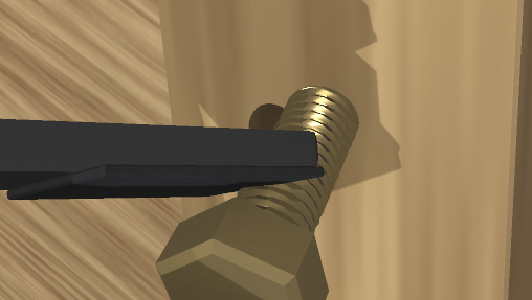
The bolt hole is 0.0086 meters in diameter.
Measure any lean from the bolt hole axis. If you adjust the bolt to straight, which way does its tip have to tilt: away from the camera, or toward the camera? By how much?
Toward the camera, 8 degrees
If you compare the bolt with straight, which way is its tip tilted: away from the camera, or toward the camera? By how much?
Away from the camera, 8 degrees
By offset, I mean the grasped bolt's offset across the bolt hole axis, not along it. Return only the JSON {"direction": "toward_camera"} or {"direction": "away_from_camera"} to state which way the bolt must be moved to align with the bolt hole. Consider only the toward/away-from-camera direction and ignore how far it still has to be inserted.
{"direction": "away_from_camera"}
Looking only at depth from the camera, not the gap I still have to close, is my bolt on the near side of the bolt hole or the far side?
It's on the near side.
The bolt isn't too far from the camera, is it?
No, it isn't.
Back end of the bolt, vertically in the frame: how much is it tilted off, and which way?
24°, down
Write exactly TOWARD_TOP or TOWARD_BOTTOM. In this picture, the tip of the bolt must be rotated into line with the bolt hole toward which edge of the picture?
TOWARD_BOTTOM
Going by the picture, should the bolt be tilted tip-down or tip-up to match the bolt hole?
tip-down
